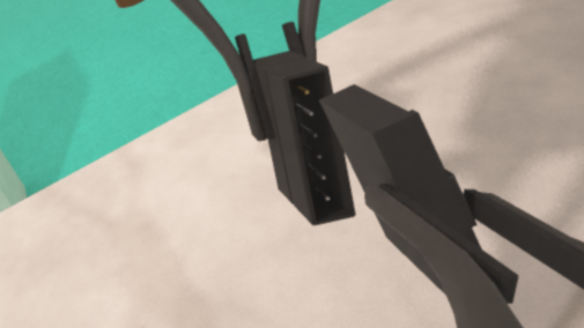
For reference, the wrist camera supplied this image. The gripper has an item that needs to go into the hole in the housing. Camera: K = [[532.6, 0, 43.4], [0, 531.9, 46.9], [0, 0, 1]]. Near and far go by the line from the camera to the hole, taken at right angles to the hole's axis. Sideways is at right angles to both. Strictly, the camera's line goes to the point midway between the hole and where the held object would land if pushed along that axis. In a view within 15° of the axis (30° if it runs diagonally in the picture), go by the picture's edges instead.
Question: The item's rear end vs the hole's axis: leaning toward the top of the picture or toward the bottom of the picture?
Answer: down

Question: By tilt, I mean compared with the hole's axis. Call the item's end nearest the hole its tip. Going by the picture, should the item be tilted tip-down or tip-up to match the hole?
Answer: tip-down

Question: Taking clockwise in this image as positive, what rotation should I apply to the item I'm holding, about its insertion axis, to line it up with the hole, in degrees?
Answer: +14°

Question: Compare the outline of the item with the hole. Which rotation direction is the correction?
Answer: Clockwise

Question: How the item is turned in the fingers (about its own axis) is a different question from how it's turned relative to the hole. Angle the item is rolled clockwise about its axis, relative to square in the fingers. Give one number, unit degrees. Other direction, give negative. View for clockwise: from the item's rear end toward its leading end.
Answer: -31

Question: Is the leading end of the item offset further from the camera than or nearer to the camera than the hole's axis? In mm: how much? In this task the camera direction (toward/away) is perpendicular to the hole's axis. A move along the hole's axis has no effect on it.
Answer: further, 4.9 mm

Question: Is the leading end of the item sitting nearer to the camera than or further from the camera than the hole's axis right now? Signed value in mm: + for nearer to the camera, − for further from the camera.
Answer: -4.9

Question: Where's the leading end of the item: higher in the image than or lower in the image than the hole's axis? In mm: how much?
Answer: higher, 4.1 mm

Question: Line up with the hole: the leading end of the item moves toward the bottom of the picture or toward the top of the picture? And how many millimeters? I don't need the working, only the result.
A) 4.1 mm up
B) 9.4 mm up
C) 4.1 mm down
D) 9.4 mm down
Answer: C

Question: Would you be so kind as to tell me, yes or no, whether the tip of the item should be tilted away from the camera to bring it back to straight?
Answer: No

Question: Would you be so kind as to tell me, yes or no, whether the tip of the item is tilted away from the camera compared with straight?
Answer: Yes

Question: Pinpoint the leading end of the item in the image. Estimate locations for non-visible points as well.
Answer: (370, 162)

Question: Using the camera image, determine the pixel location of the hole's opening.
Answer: (320, 148)

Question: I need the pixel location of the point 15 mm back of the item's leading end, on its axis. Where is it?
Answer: (407, 190)

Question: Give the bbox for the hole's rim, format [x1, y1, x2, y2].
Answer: [288, 71, 351, 221]

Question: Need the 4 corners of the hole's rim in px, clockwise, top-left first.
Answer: (288, 80), (324, 71), (351, 213), (316, 221)

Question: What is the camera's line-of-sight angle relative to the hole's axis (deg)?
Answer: 32 degrees

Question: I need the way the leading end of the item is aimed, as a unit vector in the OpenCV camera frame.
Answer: [0.08, -0.18, 0.98]

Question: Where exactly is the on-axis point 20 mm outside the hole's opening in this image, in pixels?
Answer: (364, 180)

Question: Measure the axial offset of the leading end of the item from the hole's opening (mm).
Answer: 10.9 mm

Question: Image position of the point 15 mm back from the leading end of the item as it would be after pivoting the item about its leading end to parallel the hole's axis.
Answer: (411, 189)
